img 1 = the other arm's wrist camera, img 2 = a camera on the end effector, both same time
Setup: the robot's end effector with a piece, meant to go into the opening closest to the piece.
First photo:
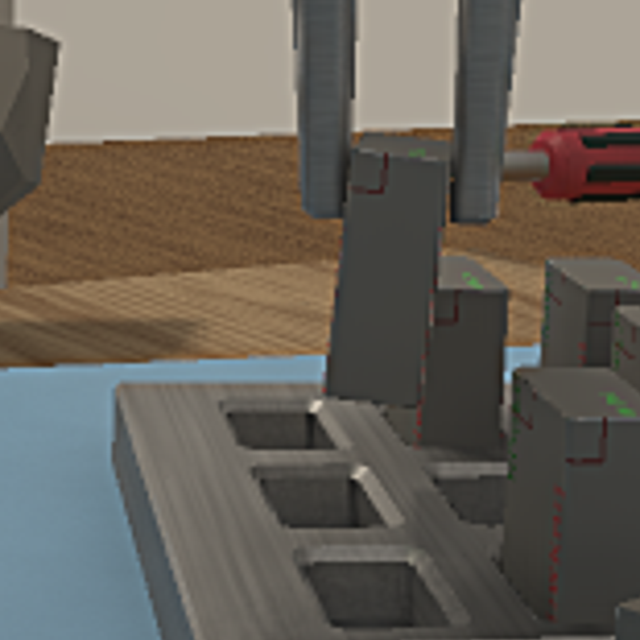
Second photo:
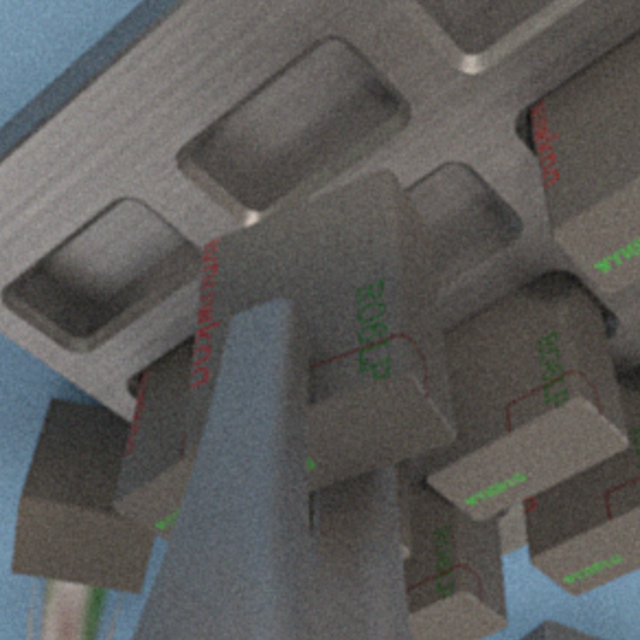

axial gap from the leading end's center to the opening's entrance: 17 mm
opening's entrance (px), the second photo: (291, 138)
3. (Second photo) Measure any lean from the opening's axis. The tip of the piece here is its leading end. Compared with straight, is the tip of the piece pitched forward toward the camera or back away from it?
The tip is pitched forward toward the camera.
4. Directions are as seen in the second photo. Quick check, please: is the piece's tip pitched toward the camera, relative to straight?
Yes
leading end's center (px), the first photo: (376, 383)
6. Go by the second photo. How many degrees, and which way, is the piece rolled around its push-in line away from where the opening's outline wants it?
14° clockwise.
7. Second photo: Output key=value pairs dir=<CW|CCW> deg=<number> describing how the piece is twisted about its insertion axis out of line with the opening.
dir=CW deg=14
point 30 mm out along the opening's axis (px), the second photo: (276, 273)
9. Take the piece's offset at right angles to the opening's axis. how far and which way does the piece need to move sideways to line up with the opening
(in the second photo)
5 mm left
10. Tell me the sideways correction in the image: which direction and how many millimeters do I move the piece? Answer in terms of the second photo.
Left, 5 mm
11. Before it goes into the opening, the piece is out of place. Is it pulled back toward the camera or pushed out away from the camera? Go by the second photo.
Pushed out
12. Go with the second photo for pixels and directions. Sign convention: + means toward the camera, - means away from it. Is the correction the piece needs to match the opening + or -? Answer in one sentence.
The correction is +.
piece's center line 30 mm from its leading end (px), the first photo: (401, 181)
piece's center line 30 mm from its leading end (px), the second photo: (319, 411)
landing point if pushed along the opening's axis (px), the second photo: (322, 169)
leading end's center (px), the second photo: (317, 240)
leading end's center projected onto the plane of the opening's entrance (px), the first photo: (370, 494)
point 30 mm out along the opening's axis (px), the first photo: (334, 293)
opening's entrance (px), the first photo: (324, 494)
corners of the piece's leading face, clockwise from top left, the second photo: (199, 244), (389, 164), (433, 235), (251, 308)
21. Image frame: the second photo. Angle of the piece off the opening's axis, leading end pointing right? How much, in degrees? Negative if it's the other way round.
-3
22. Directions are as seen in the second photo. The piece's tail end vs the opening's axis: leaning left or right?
right
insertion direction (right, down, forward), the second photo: [0.01, -0.65, 0.76]
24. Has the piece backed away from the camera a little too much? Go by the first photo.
Yes
